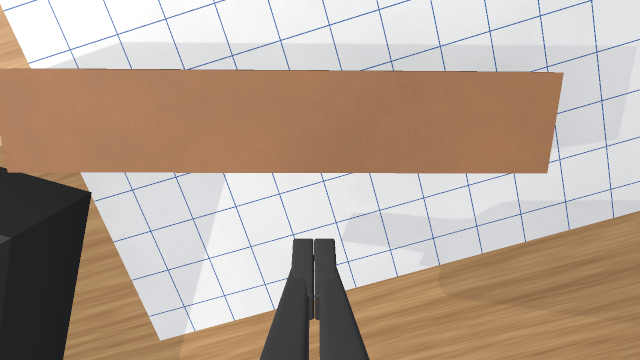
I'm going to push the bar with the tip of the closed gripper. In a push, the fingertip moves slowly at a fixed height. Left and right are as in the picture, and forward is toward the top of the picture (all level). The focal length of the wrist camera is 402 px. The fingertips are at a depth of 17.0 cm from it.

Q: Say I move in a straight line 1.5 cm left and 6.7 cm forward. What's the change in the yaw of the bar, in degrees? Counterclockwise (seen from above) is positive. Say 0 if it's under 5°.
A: 0

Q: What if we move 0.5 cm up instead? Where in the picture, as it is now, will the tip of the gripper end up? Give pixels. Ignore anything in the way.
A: [313, 254]
